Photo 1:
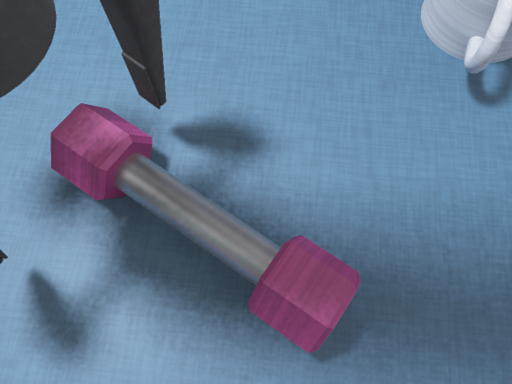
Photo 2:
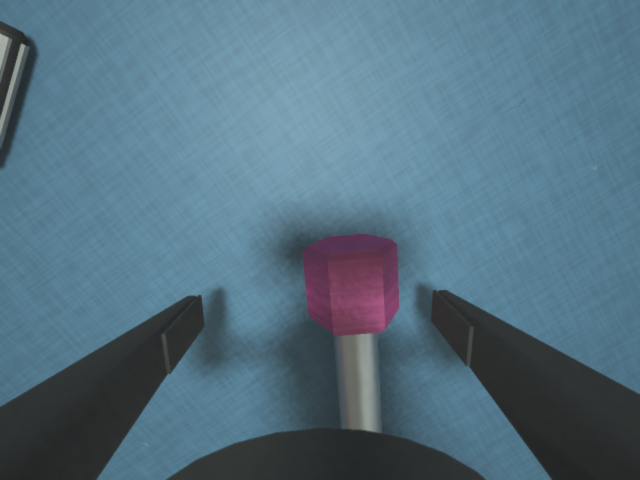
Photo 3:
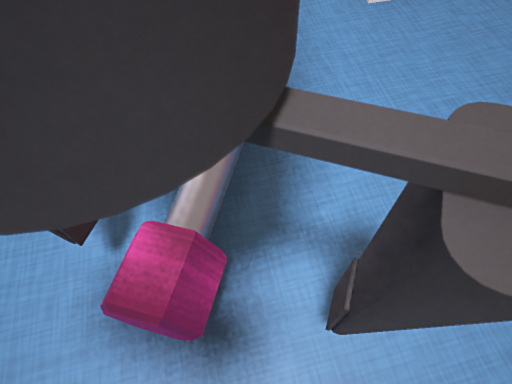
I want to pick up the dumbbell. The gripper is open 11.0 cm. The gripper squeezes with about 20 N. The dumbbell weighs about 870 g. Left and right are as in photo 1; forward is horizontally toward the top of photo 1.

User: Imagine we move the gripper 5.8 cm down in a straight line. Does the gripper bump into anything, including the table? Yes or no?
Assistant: Yes
